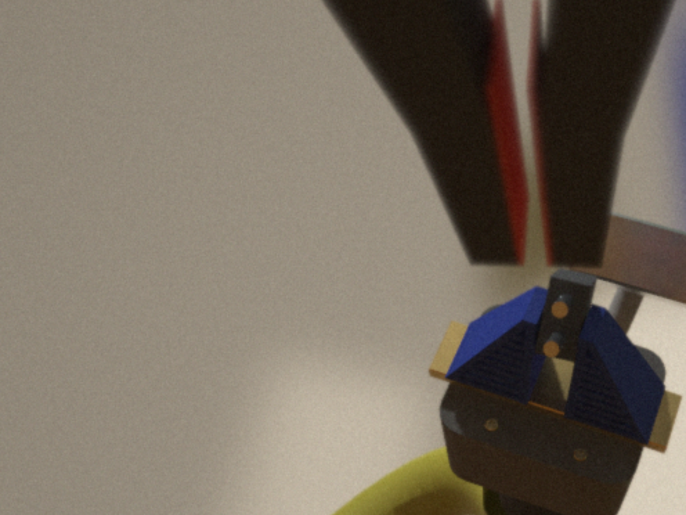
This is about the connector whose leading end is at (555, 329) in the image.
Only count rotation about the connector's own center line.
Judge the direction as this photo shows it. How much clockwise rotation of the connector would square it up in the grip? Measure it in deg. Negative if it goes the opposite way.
4
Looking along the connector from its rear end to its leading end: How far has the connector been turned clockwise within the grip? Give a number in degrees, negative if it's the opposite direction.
4
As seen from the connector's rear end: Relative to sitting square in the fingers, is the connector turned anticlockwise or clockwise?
clockwise
